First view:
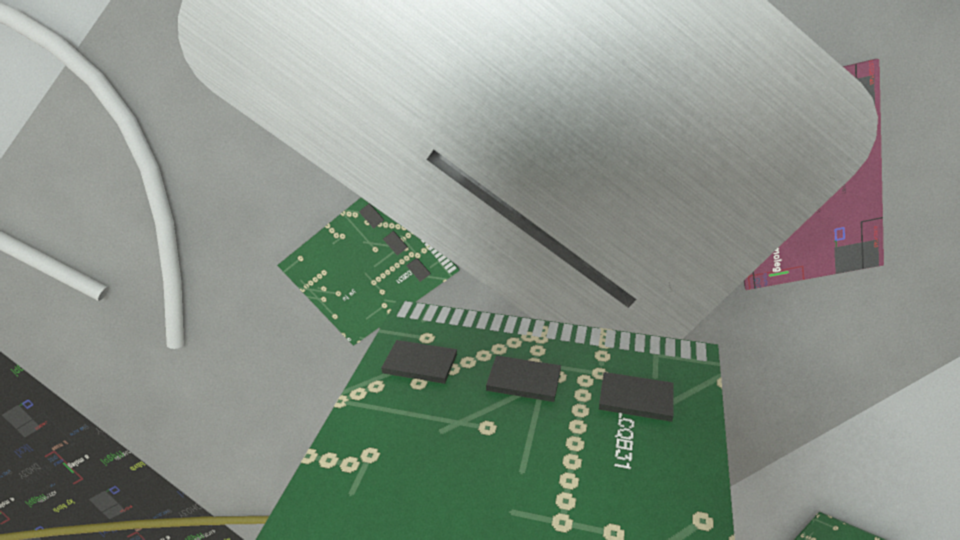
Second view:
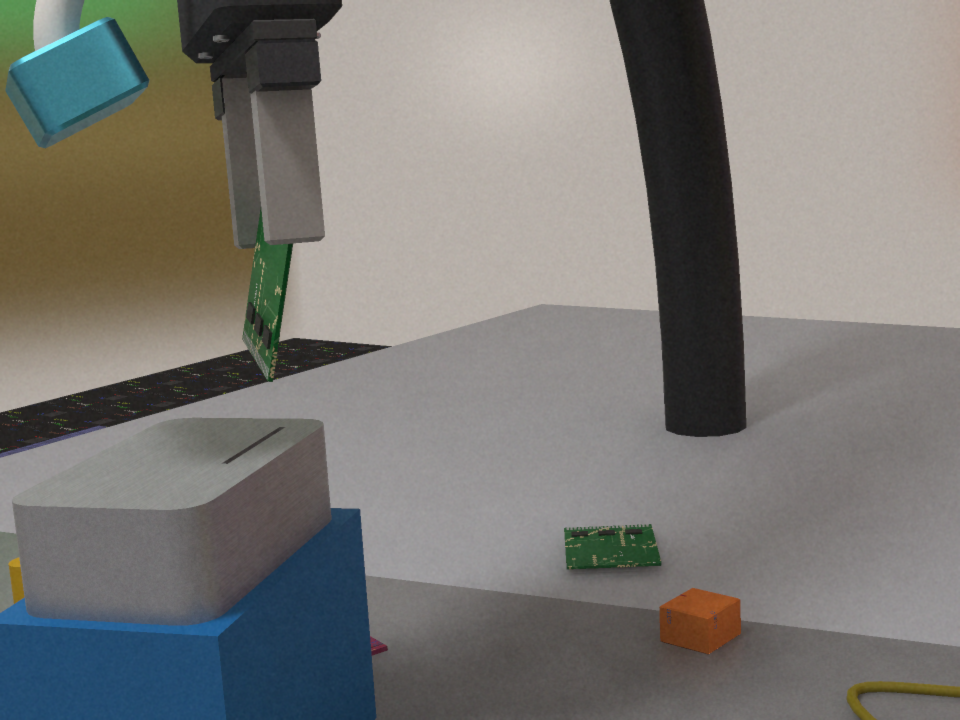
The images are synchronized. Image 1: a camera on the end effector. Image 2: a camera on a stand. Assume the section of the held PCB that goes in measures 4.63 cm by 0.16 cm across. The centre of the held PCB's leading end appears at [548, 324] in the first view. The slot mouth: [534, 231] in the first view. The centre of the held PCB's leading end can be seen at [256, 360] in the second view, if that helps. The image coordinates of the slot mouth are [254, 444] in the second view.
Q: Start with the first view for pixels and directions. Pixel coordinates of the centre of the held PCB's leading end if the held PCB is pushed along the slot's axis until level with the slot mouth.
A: [548, 251]

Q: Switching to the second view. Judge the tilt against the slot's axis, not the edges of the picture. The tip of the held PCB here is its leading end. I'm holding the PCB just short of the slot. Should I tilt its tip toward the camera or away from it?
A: Toward the camera.

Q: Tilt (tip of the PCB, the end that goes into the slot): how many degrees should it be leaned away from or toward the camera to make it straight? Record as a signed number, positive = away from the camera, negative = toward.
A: -7°

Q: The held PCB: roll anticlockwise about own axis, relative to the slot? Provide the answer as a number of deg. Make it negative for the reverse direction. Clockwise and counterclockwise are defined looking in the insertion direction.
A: +35

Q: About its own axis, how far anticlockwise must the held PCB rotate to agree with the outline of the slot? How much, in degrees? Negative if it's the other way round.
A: -35

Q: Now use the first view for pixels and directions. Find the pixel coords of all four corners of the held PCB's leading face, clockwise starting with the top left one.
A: [399, 299], [715, 342], [713, 351], [400, 307]

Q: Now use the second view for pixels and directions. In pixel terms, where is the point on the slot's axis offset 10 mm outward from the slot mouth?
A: [252, 416]

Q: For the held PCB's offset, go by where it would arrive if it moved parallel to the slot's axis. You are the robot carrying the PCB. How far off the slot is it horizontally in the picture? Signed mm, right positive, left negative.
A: +3 mm

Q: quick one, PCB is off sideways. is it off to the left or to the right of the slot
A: to the right

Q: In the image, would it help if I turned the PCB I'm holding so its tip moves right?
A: Yes

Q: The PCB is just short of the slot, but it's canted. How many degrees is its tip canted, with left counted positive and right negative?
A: +13°

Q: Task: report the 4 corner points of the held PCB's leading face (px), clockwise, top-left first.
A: [242, 340], [246, 340], [272, 382], [267, 381]

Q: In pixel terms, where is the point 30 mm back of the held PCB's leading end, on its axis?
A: [269, 274]

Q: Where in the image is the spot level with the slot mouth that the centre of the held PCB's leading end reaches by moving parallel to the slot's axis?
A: [264, 441]

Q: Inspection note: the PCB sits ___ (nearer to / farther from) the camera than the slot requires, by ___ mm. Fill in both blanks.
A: Farther from, 3 mm

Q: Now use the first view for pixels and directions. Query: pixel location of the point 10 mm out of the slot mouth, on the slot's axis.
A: [533, 251]

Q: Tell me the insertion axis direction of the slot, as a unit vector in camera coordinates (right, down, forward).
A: [0.10, -0.40, 0.91]

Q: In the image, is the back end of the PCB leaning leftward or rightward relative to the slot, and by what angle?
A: Leftward, 9°
